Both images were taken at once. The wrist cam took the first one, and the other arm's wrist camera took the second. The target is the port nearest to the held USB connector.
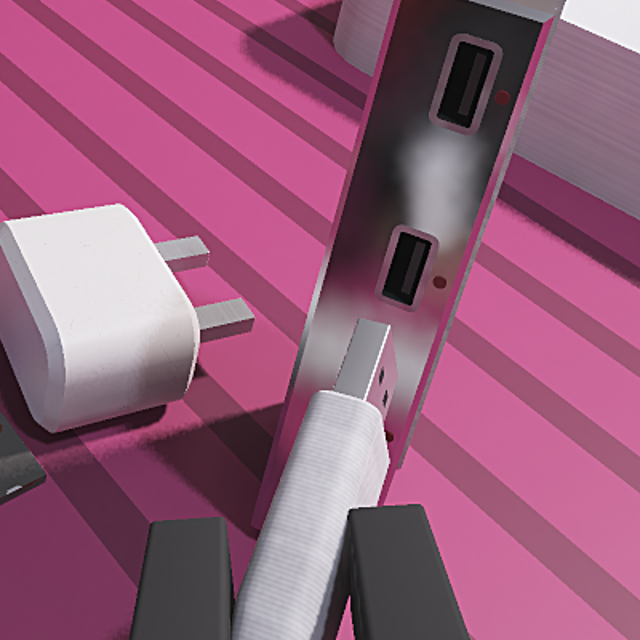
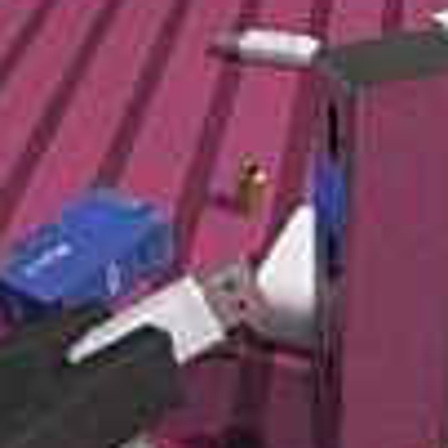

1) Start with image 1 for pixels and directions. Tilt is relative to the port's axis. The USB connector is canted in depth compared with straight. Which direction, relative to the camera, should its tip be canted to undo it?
Away from the camera
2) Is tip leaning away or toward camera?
toward
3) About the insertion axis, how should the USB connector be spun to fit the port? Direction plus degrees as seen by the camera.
CW 15°
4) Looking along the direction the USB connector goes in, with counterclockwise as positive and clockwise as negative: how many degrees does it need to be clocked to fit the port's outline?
-15°
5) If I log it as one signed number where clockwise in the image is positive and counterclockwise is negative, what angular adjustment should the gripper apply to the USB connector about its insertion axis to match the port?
15°
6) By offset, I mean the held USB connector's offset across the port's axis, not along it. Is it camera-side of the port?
No.
